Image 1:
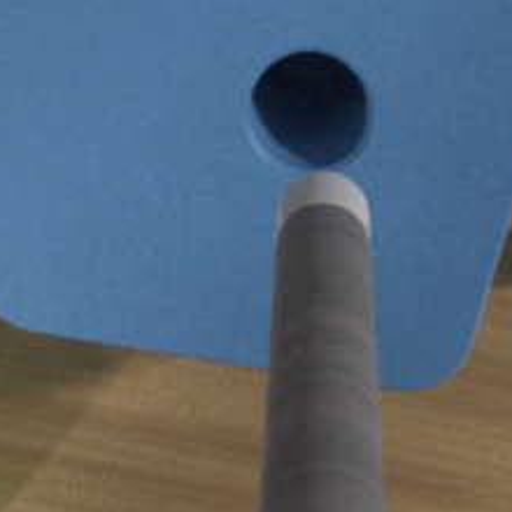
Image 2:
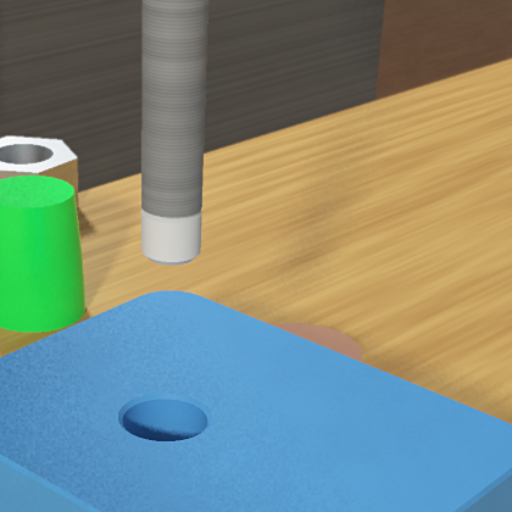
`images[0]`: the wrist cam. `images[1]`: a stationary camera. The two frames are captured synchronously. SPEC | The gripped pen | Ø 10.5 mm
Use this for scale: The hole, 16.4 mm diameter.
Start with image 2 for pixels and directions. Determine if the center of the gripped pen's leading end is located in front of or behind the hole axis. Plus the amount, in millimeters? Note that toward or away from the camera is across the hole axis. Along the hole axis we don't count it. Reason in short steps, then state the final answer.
Image 2: leading end at (170, 255), hole at (165, 416)
Image 1: leading end at (323, 211), hole at (308, 114)
Let g be the gap along the axis, d the offset away from image 2's camera, and s the offset to the right in image 2
s ≈ 0.6 mm
In image 2 it looks 28.4 mm out along the axis: 0.86 g + 0.51 d = 28.4
In image 1 it looks 1.8 mm across the axis (right is positive): -0.84 d - 0.55 s = 1.8
Solving: g = 34.5 mm, d = -2.5 mm
=> 2.5 mm in front
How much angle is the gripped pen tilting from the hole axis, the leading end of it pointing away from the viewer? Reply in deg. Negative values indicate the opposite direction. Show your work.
If it were straight, the gripped pen would be seen about 66° from end-on
It's seen about 66° from end-on
Its back end leans 66 - 66 = 0°
=> 0
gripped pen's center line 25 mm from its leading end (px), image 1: (322, 319)
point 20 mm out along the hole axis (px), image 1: (307, 175)
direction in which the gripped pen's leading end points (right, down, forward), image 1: [0.00, -0.65, 0.76]
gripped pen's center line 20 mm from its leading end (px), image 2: (172, 145)
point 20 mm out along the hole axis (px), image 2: (166, 322)
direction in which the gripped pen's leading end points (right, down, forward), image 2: [-0.03, 0.85, 0.52]
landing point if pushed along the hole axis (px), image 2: (168, 423)
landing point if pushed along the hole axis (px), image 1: (322, 100)
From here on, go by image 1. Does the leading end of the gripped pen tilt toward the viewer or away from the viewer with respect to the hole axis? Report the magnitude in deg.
0°
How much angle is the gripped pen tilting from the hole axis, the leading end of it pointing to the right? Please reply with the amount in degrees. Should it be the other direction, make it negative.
0
